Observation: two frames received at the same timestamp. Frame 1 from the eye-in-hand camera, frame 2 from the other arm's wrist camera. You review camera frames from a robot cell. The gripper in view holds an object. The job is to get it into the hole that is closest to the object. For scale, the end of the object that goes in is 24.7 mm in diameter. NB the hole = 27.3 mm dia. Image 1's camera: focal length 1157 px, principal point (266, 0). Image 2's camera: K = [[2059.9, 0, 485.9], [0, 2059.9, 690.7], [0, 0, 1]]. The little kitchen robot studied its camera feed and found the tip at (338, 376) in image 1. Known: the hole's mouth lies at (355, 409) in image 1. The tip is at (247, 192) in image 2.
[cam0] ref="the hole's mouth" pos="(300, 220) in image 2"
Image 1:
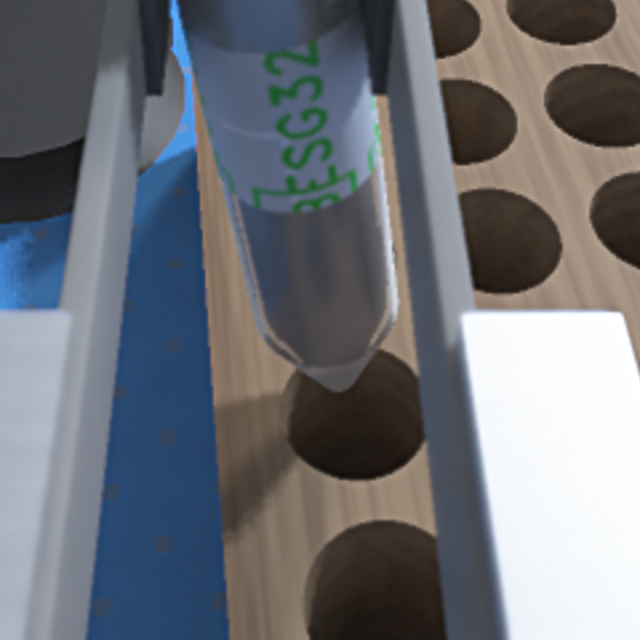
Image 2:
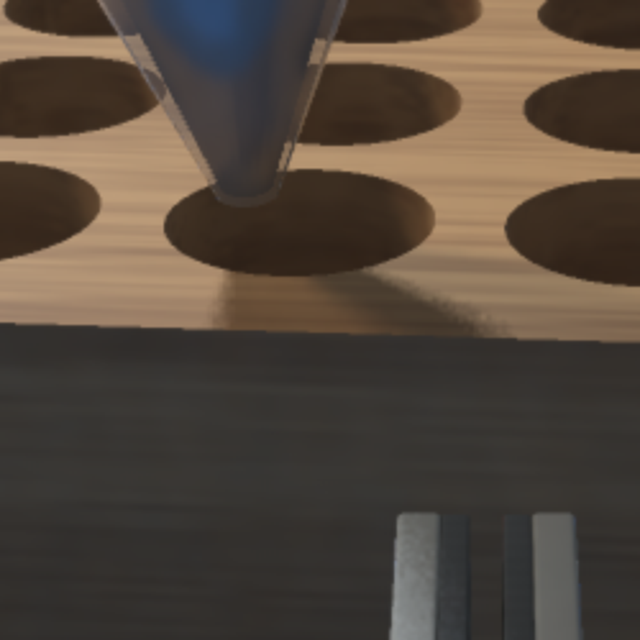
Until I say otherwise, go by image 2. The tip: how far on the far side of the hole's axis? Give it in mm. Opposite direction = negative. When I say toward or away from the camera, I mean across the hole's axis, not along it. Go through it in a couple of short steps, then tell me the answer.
Image 2: tip at (247, 192), hole at (300, 220)
Image 1: tip at (338, 376), hole at (355, 409)
Let g be the gap along the axis, d the offset away from image 2's camera, and s the offset to the right in image 2
s ≈ -5.1 mm
In image 2 it looks 2.8 mm out along the axis: 0.92 g + 0.38 d = 2.8
In image 1 it looks -3.0 mm across the axis (right is positive): 0.95 d + 0.32 s = -3.0
Solving: g = 3.6 mm, d = -1.4 mm
Final answer: -1.4
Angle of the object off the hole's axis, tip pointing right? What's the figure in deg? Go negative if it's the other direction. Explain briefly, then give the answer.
Tip at (247, 192)
10 mm back along its center line: (237, 96)
If it were straight, that would be at (240, 92)
The difference has a component of 3.2 px left
At about 10.53 px/mm, that's 3.2 / 10.53 = 0.3 mm
Its back end leans asin(0.3 / 10) = 2° that way, so its tip points right
Final answer: 2
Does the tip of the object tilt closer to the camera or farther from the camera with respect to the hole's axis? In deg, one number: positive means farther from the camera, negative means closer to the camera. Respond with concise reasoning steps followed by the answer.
If it were straight, the object would be seen about 68° from end-on
It's seen about 64° from end-on
Its back end leans 68 - 64 = 4° closer to the camera, so its tip points farther from the camera
Final answer: 4
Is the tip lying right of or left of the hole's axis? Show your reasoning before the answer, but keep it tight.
Tip at (247, 192), hole at (300, 220)
Gap along the axis ≈ 3.7 mm
Pushed straight in, it lands at (249, 227)
Its miss has a component of 50.8 px left
Scale that way ≈ 10.05 px/mm
Offset = 50.8 / 10.05 = 5.1 mm
Final answer: Left
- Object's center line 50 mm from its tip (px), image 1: (306, 196)
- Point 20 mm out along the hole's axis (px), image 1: (354, 345)
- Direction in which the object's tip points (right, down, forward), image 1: [0.14, 0.76, 0.63]
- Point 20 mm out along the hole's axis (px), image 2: (289, 20)
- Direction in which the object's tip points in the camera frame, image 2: [0.02, 0.76, 0.65]
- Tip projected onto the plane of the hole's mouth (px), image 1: (338, 387)
